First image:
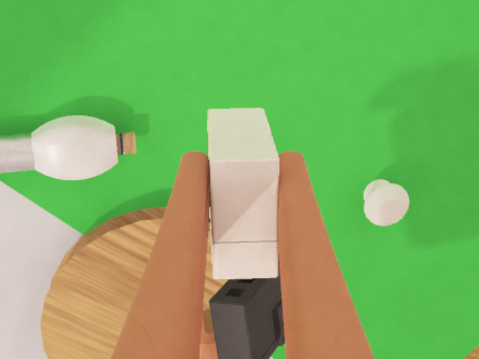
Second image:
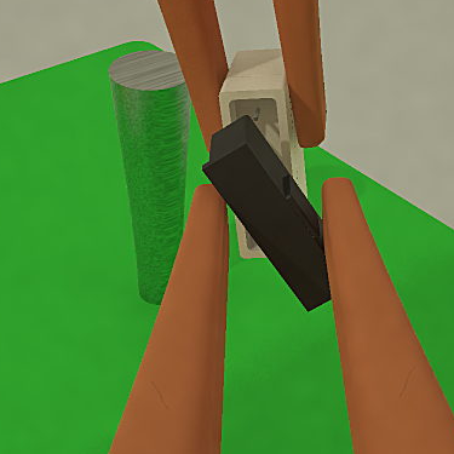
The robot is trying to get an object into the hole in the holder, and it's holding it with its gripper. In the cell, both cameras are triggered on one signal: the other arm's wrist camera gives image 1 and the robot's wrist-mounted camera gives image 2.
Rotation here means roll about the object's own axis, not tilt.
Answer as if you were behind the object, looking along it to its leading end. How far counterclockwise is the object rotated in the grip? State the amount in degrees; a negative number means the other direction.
30.0
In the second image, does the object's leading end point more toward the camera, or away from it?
Away
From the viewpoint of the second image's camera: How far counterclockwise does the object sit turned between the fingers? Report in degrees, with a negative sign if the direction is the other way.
30.0
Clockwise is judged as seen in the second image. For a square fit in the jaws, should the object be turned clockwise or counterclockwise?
Clockwise
